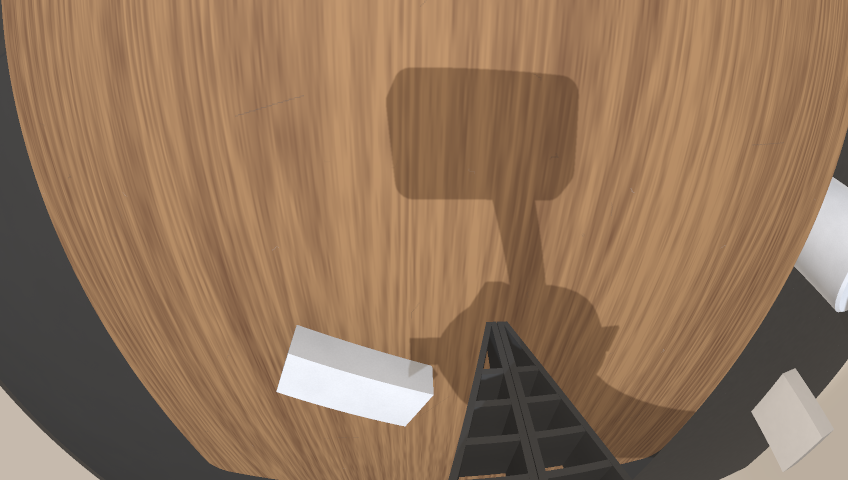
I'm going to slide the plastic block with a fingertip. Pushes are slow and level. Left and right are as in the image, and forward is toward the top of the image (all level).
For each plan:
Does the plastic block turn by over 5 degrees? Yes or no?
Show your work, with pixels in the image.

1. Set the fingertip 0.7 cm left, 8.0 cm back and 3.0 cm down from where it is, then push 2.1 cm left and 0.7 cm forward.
Center of mass: (353, 380)
Path: (452, 395) to (411, 389)
The line of the push goes through the center of mass.
That leaves almost no lever to turn it.
Answer: No
